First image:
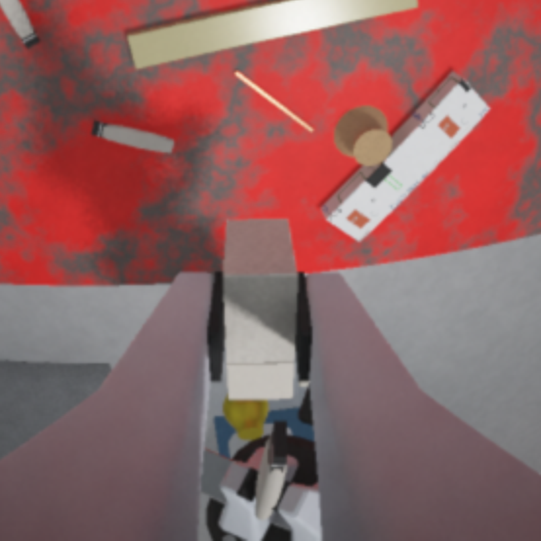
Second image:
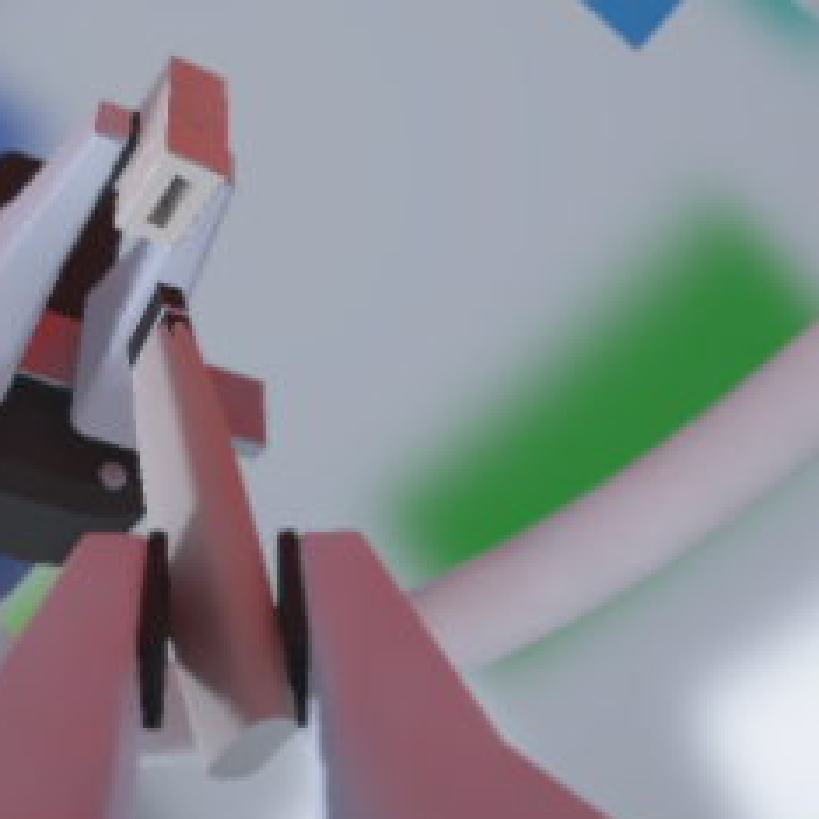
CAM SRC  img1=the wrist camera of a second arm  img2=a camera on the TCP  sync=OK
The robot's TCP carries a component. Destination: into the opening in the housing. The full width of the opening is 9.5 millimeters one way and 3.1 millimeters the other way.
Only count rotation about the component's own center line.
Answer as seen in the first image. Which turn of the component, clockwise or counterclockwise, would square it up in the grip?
Clockwise
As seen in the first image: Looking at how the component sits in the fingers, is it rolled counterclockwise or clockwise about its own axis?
Counterclockwise
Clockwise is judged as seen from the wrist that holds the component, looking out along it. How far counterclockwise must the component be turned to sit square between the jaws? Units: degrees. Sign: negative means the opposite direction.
26
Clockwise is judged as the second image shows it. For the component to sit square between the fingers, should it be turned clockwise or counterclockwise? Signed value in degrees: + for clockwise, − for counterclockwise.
-26
